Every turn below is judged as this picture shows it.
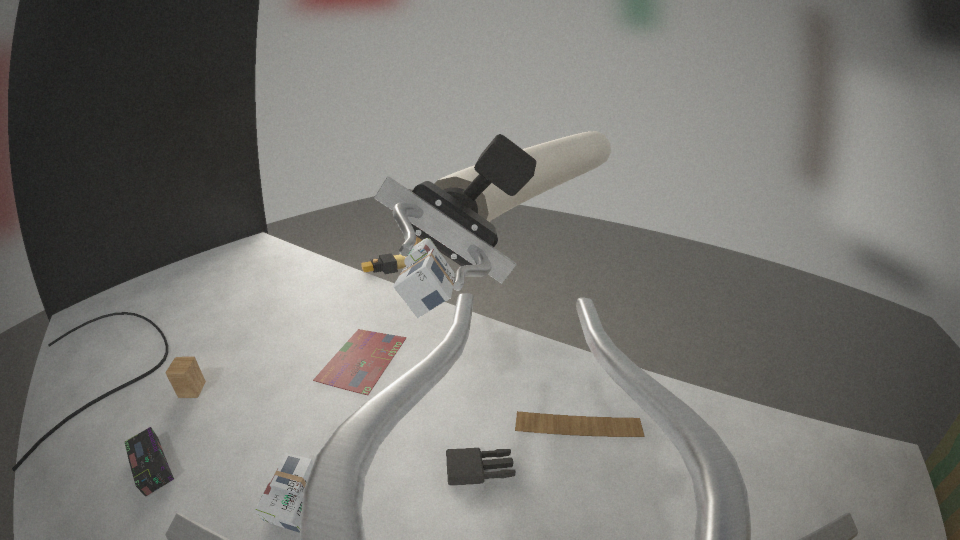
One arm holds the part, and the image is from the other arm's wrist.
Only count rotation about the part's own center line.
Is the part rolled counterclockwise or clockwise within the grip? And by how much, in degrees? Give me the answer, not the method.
21° clockwise
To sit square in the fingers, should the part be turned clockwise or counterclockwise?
Counterclockwise
